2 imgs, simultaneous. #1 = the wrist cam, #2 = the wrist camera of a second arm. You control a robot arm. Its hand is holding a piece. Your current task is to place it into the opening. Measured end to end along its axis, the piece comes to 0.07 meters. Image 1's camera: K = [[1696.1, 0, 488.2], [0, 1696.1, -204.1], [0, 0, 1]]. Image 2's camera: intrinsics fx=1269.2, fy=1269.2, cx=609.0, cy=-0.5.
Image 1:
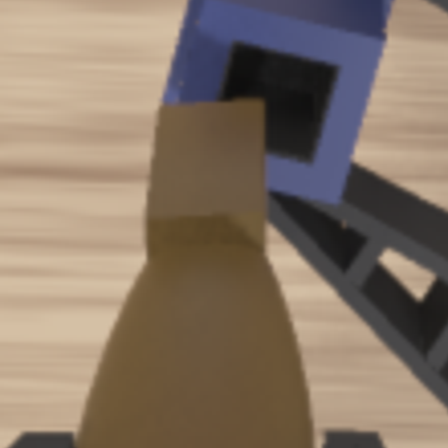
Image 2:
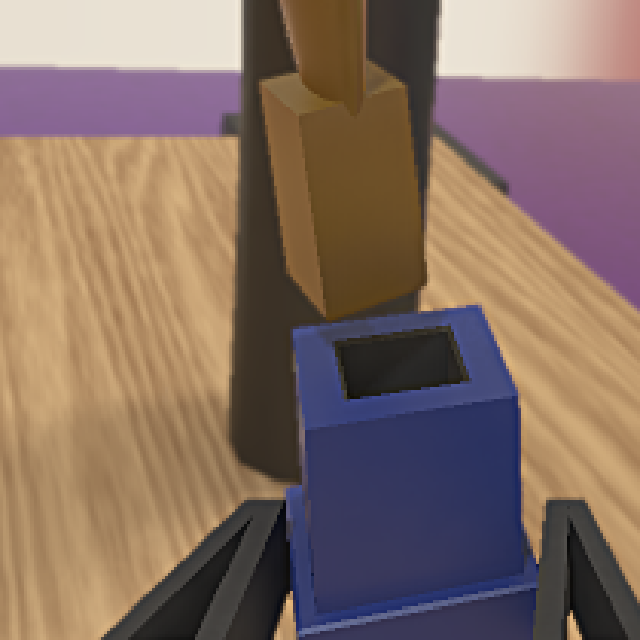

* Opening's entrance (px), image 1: (273, 103)
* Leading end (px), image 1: (213, 145)
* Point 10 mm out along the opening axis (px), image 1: (267, 152)
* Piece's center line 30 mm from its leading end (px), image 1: (199, 371)
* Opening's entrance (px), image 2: (400, 360)
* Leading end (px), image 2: (358, 282)
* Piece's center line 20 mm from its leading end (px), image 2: (328, 54)
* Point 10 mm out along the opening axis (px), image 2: (395, 244)
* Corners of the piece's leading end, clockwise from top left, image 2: (292, 278), (384, 247), (425, 287), (328, 321)
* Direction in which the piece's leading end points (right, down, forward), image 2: [0.05, 0.95, 0.31]
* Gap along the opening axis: 5.2 mm
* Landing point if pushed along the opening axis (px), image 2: (361, 341)
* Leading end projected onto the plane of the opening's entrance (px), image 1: (218, 119)

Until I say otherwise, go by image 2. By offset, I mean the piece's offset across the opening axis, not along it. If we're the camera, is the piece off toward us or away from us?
away from us

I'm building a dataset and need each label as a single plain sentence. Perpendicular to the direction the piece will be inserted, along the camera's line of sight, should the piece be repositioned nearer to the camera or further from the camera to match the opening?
It should be repositioned nearer to the camera.

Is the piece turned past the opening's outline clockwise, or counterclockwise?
counterclockwise

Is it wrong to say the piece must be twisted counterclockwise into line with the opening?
Yes

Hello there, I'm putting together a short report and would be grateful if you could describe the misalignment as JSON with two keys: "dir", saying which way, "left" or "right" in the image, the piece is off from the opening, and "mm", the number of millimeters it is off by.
{"dir": "left", "mm": 3.1}

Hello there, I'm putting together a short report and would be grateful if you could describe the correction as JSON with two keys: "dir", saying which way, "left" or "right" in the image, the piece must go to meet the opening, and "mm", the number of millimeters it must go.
{"dir": "right", "mm": 3.1}

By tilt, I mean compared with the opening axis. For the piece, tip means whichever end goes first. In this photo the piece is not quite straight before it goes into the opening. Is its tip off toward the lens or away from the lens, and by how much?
Away from the lens, 4°
